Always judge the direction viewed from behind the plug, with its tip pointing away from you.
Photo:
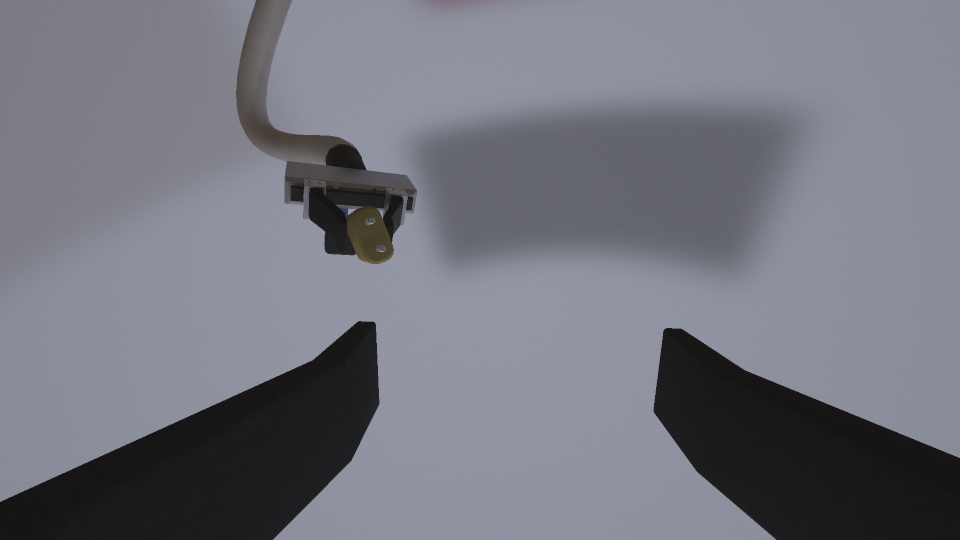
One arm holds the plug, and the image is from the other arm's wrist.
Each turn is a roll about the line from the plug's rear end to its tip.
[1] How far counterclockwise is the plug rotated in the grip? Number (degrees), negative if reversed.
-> -23
